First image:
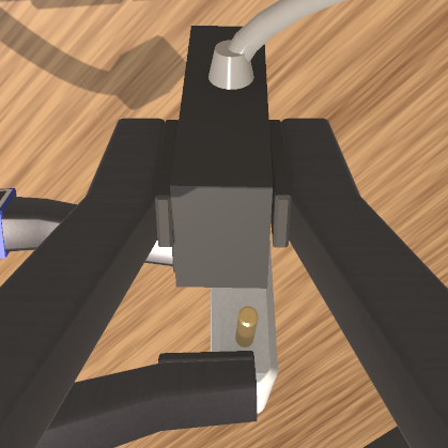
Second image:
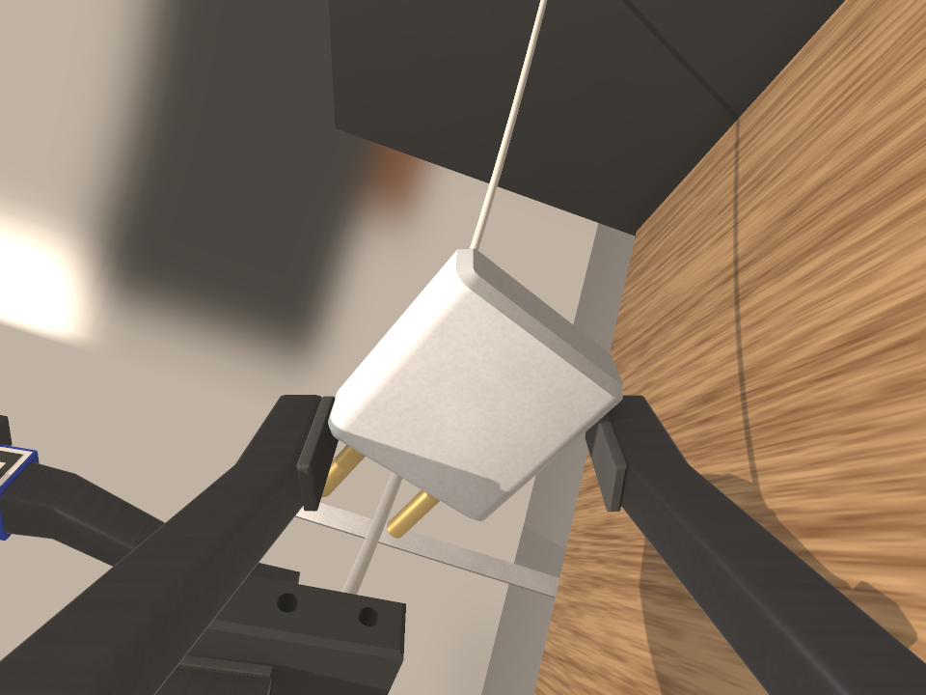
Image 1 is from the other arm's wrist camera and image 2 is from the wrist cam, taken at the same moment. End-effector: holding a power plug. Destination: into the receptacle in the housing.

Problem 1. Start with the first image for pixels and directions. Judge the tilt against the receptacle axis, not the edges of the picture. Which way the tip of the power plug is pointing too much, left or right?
It points too much to the right.
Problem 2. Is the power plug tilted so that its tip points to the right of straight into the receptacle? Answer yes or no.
yes
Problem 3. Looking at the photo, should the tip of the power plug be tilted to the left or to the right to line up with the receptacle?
To the left.
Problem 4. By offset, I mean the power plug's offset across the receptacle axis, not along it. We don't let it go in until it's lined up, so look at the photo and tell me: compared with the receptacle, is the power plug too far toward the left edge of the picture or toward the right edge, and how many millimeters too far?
Toward the right edge, 3.7 mm
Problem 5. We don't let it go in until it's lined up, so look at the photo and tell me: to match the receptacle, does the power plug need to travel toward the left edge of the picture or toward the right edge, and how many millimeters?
Toward the left edge, 3.7 mm
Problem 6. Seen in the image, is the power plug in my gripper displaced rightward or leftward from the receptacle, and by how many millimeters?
Rightward, 3.7 mm
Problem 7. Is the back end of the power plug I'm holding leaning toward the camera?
No.
